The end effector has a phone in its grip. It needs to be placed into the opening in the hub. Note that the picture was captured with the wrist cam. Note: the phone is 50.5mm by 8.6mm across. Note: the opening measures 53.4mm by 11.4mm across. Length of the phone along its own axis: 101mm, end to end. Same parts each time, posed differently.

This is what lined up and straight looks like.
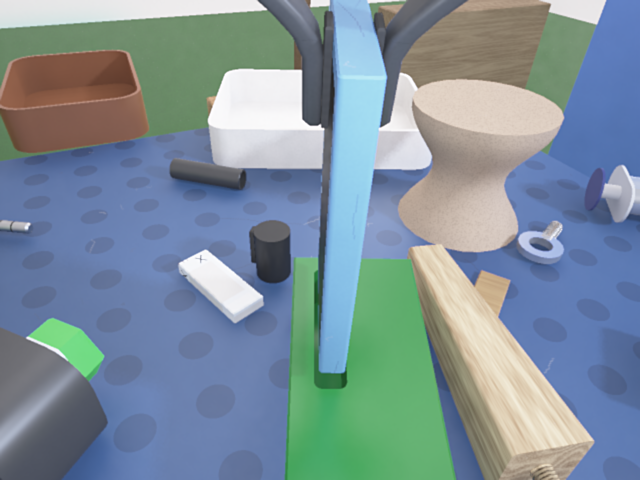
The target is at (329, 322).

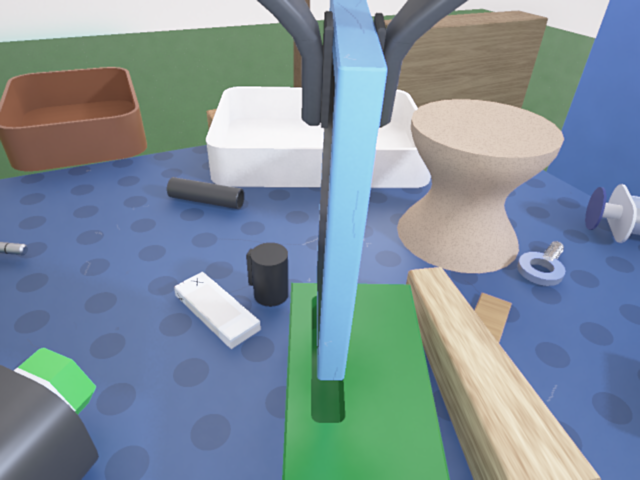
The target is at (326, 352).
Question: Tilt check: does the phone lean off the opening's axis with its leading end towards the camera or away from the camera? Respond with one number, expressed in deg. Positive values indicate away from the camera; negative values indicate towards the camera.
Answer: -1

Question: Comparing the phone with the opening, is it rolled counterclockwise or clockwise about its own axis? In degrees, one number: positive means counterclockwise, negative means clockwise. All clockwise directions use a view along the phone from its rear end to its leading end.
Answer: 0

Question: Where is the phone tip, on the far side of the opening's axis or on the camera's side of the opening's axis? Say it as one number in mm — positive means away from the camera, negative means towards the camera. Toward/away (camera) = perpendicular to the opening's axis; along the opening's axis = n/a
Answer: 6.6

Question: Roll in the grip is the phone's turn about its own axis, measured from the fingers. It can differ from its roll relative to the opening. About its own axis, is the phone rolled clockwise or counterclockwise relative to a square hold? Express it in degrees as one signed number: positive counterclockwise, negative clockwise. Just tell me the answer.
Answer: 0

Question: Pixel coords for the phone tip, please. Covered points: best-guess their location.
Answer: (328, 317)

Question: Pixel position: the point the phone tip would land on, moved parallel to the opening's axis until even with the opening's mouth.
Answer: (327, 337)

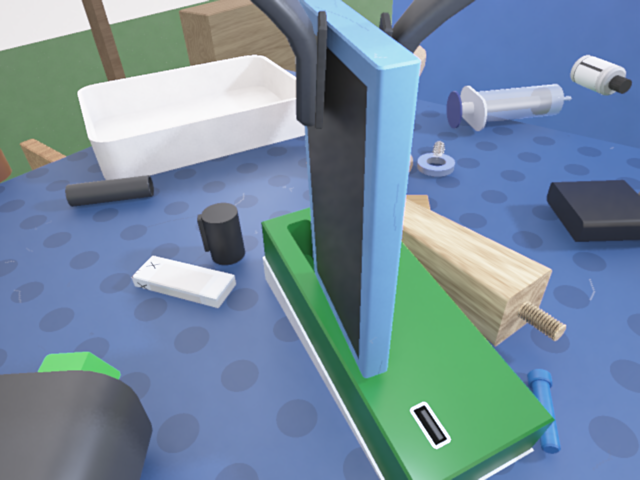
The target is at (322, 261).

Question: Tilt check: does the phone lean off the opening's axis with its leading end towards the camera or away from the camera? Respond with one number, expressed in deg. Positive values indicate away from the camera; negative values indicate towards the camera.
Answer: -1

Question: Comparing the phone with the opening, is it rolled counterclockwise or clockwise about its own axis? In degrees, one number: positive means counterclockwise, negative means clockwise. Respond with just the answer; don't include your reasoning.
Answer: -7

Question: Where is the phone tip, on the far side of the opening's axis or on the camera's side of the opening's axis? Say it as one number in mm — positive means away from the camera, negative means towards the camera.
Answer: -29.0

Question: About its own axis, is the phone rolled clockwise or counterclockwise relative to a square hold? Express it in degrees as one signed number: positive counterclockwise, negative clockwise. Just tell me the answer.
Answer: 18

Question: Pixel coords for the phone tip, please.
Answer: (347, 316)

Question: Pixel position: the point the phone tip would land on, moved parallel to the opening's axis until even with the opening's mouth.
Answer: (347, 320)

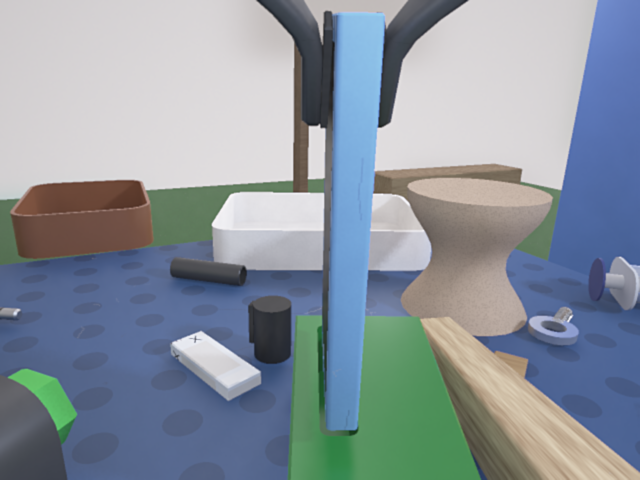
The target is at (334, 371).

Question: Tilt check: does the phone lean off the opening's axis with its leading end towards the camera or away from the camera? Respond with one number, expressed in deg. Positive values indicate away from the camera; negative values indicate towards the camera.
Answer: 1

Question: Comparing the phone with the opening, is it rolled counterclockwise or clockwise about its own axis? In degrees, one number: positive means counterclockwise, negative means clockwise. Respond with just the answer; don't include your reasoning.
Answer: 0

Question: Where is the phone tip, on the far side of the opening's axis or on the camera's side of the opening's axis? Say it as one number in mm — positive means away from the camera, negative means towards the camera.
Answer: -6.5

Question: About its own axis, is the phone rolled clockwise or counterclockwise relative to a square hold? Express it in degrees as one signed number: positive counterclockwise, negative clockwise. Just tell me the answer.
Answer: 0

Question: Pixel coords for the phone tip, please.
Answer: (336, 366)

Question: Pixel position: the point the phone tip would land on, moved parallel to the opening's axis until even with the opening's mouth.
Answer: (335, 385)

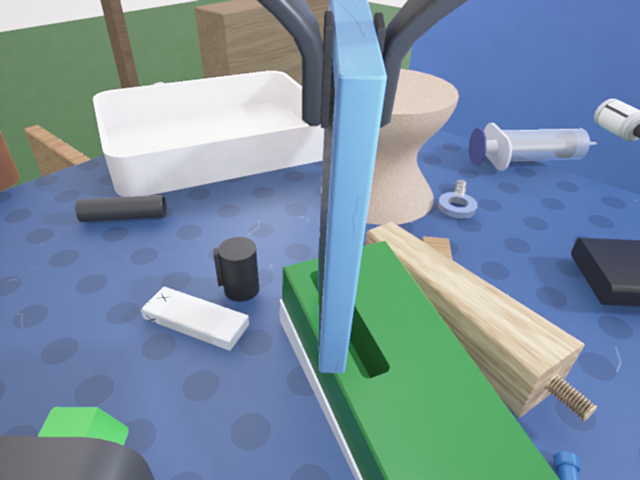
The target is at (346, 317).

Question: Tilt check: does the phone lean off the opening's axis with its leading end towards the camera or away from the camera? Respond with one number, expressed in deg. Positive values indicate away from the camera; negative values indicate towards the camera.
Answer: 1

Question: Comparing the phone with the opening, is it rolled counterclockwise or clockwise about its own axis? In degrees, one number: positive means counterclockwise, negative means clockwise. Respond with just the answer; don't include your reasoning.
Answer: -22

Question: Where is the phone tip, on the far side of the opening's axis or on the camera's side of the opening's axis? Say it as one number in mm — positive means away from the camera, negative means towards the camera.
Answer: -6.4

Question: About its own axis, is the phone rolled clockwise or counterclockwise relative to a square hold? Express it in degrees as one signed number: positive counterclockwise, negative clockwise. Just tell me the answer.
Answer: 0

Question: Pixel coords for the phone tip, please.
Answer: (330, 310)

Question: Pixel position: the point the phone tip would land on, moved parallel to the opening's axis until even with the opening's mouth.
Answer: (327, 327)

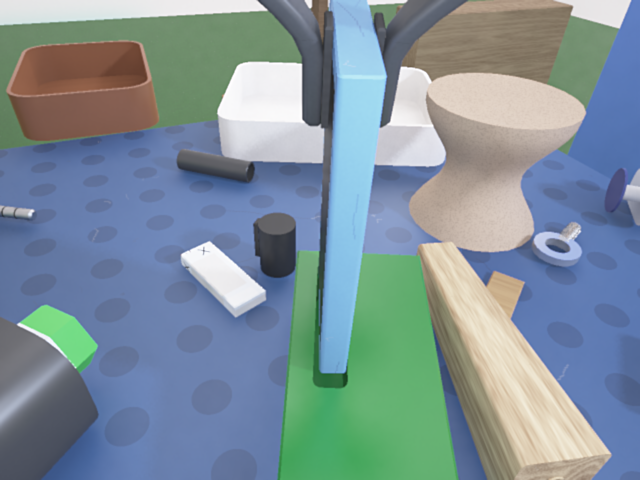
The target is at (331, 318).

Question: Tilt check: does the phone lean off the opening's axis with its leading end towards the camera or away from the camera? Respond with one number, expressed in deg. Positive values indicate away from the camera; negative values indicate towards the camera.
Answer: 0

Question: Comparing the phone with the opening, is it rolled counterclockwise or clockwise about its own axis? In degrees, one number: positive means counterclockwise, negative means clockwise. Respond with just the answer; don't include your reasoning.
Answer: 2

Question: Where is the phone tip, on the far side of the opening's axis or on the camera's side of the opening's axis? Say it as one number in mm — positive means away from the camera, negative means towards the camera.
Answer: 3.4

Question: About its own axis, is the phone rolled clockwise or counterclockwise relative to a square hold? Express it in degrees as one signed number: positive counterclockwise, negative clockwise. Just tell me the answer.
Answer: 0

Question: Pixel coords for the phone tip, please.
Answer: (330, 310)

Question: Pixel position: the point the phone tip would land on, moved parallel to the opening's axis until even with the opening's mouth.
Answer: (330, 311)

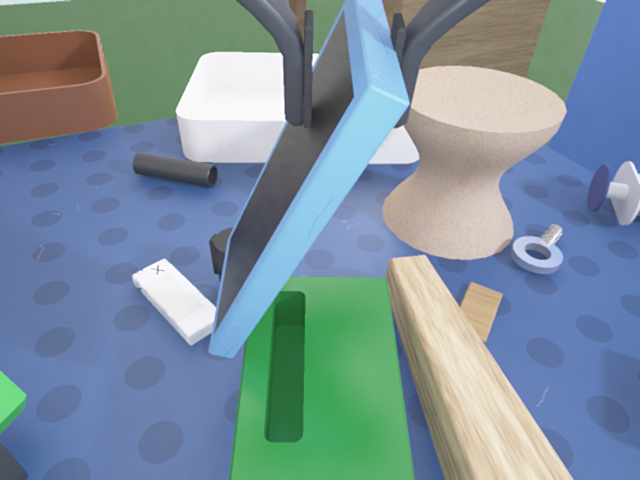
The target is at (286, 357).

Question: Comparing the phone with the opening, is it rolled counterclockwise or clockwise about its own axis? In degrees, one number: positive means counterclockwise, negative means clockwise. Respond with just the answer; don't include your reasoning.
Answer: 0

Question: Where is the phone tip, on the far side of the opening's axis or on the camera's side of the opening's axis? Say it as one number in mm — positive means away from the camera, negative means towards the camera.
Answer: 27.8

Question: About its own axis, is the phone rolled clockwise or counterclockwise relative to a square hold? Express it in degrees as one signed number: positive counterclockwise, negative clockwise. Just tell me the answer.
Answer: 0

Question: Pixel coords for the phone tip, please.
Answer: (230, 292)

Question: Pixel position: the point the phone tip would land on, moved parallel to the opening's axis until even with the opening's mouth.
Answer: (231, 295)

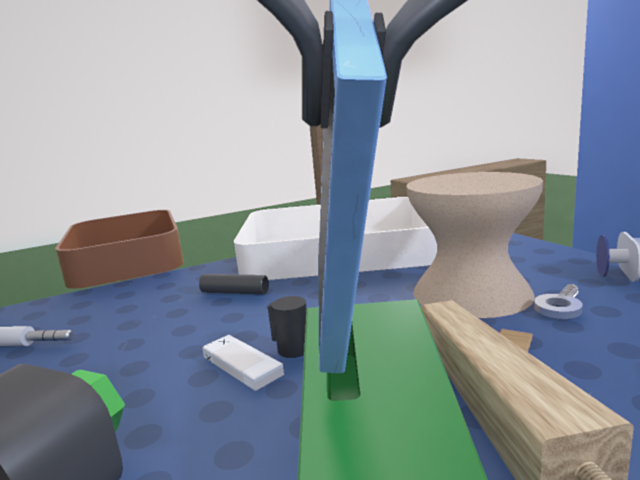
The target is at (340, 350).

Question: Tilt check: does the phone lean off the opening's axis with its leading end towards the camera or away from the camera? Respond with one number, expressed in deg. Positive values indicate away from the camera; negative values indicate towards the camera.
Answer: 22

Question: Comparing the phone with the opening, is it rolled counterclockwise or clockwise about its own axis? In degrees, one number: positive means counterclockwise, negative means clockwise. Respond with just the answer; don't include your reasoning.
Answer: 0

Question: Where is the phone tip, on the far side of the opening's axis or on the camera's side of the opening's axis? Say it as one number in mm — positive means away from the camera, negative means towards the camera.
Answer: -1.7

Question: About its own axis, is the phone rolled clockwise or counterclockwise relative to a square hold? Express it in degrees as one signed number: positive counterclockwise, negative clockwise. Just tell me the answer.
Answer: 0

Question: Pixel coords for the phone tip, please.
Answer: (330, 310)

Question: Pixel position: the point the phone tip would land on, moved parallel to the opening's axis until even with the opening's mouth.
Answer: (334, 354)
